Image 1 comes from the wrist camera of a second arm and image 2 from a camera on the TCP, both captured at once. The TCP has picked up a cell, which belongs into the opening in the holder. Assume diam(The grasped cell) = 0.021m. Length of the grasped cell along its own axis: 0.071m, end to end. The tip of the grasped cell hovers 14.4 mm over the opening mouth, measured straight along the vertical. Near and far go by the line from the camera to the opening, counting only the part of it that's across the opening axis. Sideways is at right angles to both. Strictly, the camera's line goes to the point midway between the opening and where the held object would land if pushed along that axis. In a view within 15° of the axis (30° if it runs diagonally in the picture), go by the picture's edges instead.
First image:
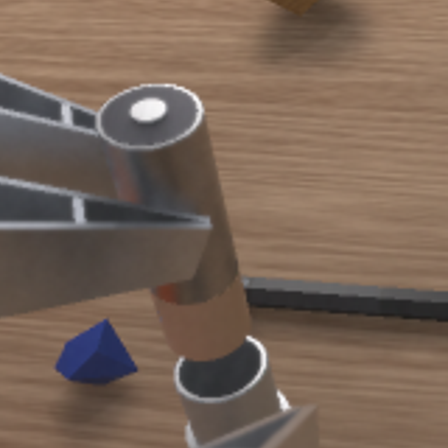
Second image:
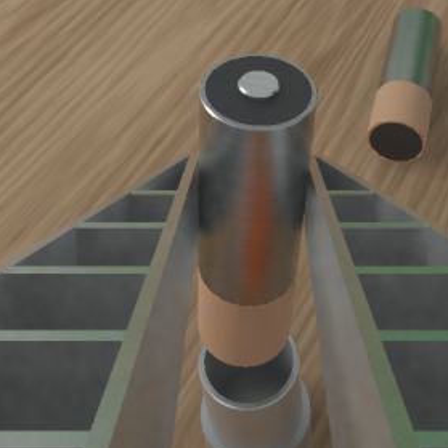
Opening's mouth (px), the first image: (220, 366)
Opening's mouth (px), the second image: (248, 358)
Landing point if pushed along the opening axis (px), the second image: (248, 358)

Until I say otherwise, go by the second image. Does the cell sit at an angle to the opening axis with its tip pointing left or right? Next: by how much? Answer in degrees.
6 degrees left

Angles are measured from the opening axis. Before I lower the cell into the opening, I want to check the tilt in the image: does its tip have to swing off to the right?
Yes
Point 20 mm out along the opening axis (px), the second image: (242, 310)
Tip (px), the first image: (208, 328)
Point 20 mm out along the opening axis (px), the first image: (203, 313)
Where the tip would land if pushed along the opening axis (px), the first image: (220, 366)
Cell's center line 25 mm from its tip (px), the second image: (248, 253)
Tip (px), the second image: (244, 324)
